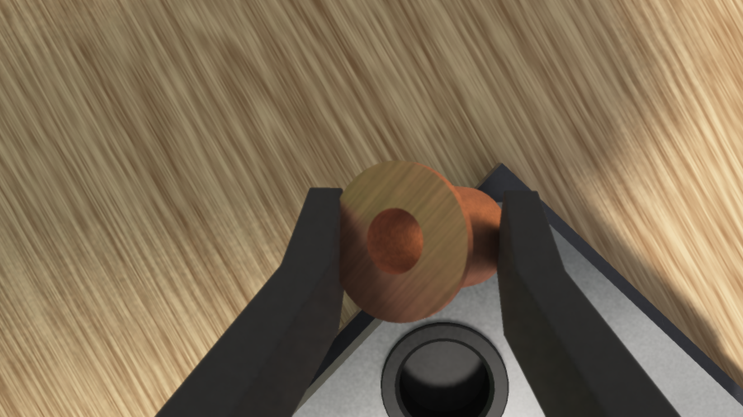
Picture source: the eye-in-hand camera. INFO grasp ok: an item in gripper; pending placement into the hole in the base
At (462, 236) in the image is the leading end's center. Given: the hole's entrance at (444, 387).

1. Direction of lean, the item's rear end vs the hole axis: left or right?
left
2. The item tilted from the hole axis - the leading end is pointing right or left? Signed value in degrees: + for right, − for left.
29
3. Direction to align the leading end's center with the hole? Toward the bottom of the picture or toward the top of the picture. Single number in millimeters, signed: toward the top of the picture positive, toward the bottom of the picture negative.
-38.4
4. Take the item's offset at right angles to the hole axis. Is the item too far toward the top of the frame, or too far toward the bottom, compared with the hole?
Too far toward the top
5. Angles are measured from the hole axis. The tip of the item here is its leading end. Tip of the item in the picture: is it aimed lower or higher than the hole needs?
lower
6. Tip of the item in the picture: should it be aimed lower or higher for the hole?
higher
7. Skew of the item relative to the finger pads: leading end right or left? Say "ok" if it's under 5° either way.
right
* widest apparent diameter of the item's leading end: 99 px
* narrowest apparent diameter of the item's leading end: 89 px
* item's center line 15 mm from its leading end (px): (428, 238)
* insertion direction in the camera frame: [0.04, -0.03, 1.00]
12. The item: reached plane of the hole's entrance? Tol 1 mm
no
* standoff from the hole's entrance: 14.6 mm
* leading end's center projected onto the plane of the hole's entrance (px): (458, 228)
